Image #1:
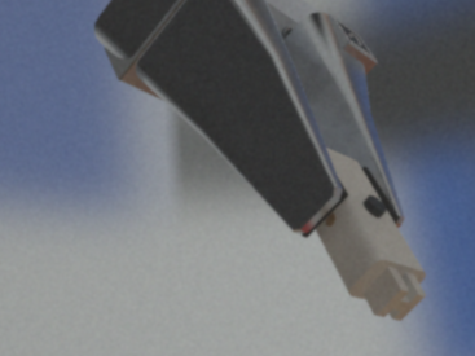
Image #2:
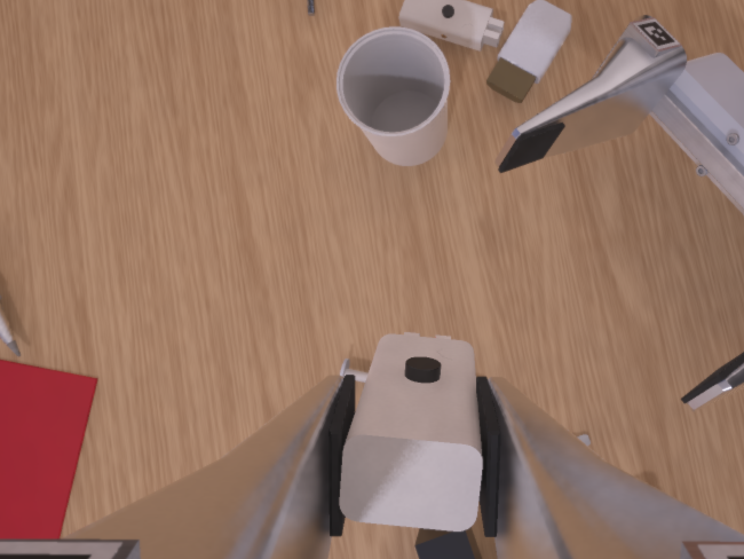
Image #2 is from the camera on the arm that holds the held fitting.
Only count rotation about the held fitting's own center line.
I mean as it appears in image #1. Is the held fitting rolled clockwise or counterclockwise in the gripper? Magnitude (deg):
4.0° counterclockwise
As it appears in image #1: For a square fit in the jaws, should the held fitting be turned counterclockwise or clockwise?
clockwise
